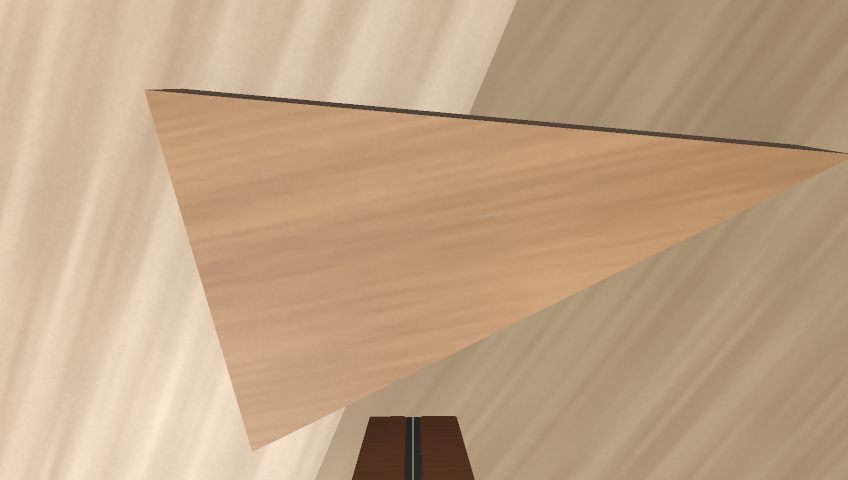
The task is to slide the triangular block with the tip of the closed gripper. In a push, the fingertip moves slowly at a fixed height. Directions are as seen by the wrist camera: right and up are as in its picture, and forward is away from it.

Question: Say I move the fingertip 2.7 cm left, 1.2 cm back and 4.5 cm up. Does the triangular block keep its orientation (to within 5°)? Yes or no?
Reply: No
